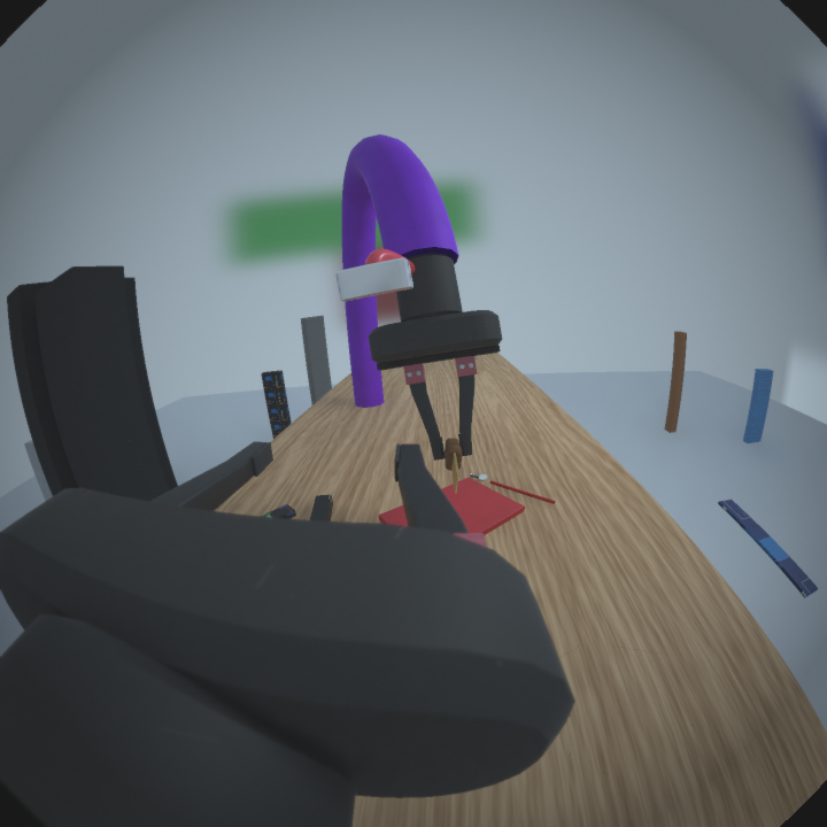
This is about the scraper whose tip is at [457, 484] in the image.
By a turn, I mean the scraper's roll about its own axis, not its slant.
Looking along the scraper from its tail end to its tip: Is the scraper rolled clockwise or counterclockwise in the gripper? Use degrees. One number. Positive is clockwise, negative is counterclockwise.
-13
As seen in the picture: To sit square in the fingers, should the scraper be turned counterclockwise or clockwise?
counterclockwise
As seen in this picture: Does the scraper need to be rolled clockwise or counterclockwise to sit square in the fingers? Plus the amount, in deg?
13° counterclockwise
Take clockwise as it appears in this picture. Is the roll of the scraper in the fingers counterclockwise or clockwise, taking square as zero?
clockwise
